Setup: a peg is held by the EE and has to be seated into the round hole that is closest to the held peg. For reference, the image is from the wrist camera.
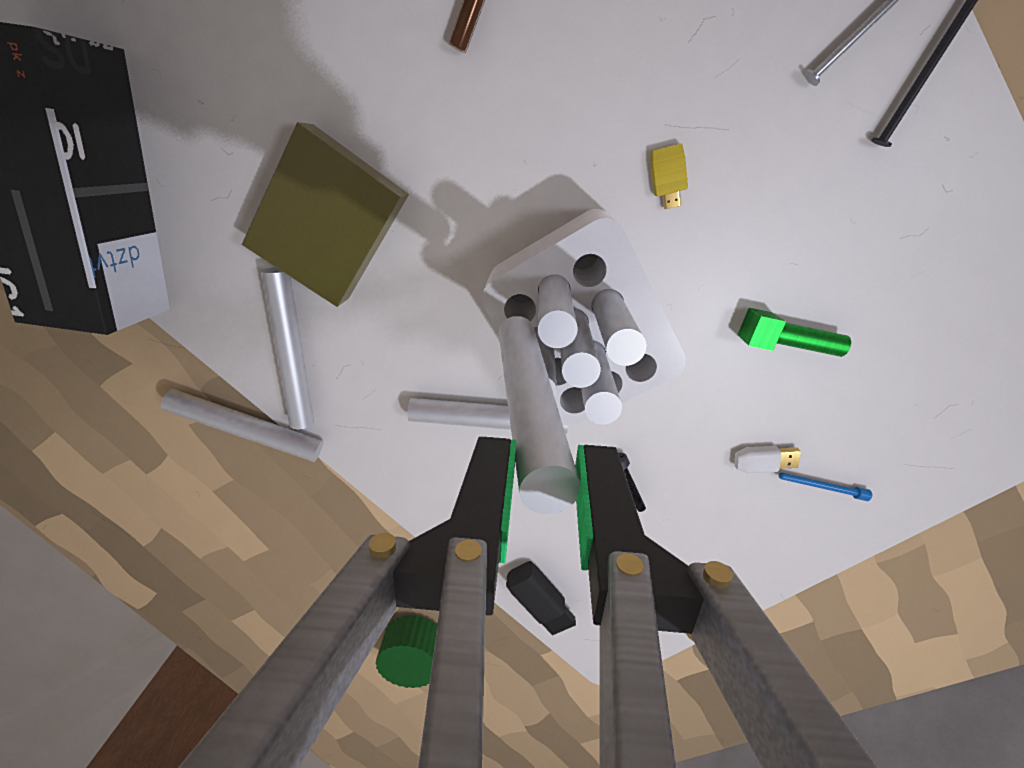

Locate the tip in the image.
[516, 333]

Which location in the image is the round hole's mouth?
[520, 309]

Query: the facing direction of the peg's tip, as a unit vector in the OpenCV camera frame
[-0.07, -0.47, 0.88]

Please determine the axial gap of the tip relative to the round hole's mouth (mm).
39.9

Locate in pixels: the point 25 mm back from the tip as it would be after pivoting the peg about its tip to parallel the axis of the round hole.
[513, 356]

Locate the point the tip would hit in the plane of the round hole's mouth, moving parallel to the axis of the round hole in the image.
[520, 304]

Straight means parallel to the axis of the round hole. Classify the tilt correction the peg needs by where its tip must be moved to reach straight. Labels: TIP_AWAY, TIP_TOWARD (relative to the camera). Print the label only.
TIP_AWAY

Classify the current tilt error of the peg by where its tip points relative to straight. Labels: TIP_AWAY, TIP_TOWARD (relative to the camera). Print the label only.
TIP_TOWARD

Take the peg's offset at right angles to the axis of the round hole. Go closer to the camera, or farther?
Farther.

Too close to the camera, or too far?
Too close.

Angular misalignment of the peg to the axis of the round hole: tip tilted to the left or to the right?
Left

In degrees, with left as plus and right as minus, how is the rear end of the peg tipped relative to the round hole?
-8°
